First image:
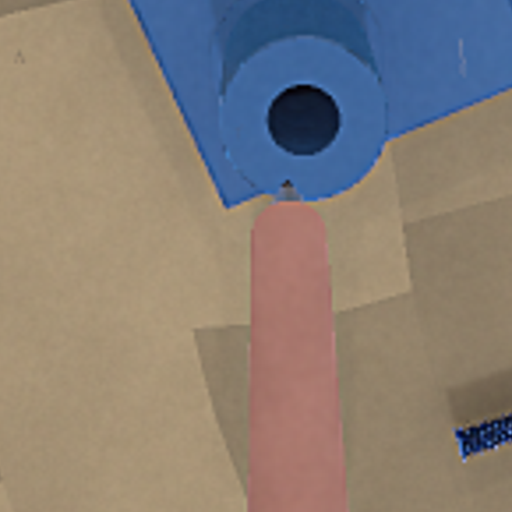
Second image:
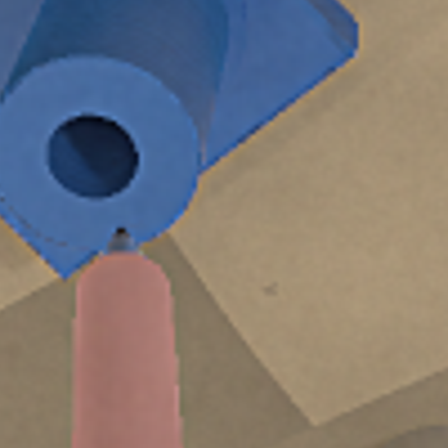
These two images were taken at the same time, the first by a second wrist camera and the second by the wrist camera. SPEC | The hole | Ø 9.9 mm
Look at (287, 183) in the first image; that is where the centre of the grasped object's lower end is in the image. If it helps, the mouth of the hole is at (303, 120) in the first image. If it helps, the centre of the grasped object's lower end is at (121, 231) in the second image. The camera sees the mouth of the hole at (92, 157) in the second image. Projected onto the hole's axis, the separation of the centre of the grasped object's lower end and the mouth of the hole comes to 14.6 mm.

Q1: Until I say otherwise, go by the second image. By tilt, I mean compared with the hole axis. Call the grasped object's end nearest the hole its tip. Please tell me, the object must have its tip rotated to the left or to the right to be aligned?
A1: To the right.
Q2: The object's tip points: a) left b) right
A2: a
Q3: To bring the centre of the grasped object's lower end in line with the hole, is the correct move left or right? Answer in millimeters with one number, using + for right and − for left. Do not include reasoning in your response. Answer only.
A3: -5
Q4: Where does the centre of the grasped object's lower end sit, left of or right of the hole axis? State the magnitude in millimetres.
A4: Right, 5 mm
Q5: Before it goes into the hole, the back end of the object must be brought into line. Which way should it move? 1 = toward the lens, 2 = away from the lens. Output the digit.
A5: 2
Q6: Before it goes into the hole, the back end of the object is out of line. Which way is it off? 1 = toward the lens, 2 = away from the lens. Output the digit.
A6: 1
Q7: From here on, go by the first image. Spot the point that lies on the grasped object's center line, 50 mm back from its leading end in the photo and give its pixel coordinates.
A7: (294, 402)
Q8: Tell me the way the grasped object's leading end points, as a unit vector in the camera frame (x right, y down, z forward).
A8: [0.00, -0.34, 0.94]
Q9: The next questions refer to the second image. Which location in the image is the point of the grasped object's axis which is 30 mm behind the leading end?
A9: (125, 379)
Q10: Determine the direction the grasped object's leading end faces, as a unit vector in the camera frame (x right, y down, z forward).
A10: [0.00, -0.34, 0.94]
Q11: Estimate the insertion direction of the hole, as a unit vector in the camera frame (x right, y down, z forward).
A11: [0.15, -0.38, 0.91]
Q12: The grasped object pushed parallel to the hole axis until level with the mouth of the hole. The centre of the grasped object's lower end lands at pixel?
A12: (139, 166)
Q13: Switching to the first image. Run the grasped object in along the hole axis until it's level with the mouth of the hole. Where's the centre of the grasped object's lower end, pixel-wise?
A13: (285, 152)
